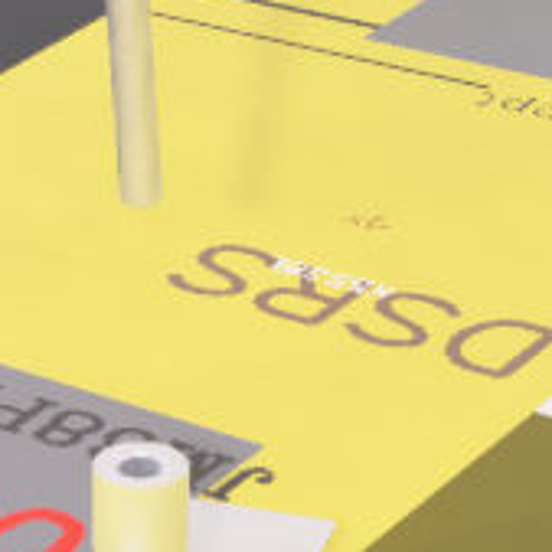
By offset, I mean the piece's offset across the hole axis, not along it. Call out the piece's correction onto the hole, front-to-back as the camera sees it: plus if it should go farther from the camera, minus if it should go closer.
+3 mm
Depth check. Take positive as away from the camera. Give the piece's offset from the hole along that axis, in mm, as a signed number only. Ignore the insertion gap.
-3
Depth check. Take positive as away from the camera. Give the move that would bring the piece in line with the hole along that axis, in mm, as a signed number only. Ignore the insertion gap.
+3
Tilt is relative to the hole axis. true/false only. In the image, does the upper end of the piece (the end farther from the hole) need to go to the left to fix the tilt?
false
